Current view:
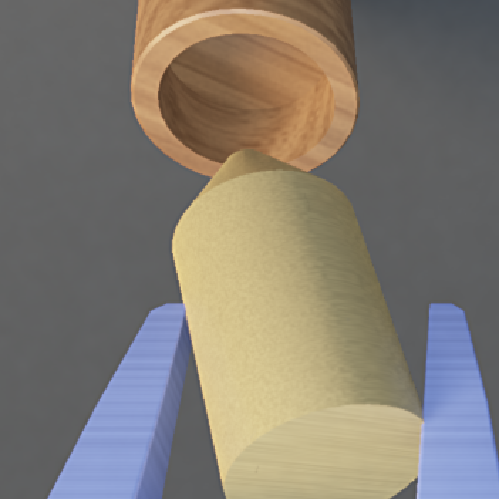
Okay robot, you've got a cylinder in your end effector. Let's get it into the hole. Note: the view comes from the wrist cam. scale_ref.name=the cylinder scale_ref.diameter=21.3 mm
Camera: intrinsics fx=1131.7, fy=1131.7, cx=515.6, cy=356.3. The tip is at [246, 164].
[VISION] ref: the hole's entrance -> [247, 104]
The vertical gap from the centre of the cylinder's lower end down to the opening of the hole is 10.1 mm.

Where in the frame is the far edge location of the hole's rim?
[247, 167]

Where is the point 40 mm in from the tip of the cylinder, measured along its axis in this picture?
[319, 426]

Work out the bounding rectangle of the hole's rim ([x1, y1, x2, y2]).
[157, 33, 334, 167]

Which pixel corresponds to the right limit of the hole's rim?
[334, 109]

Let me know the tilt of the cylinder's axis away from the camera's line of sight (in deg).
43 degrees

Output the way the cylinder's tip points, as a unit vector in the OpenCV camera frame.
[-0.32, -0.77, 0.55]

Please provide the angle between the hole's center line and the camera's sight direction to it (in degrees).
40 degrees

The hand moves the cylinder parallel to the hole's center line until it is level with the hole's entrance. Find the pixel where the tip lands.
[246, 109]

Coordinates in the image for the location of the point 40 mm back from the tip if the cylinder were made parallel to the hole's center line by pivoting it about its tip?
[246, 436]

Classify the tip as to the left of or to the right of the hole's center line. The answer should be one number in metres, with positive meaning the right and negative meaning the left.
0.000

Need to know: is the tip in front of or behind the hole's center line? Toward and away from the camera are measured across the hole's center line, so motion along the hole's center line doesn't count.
Behind

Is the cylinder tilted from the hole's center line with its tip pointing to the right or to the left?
Left

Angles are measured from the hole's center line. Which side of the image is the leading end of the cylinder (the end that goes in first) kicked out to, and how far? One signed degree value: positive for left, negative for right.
11°
